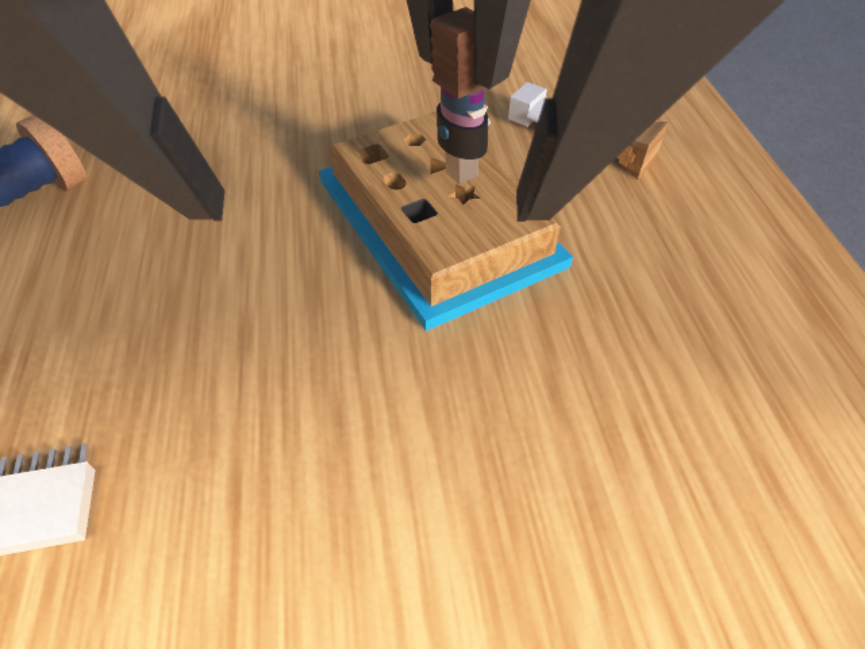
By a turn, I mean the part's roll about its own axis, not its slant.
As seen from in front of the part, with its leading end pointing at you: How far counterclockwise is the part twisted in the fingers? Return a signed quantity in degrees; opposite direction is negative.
11

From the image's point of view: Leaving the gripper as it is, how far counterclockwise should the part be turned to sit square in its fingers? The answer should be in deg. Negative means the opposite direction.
11
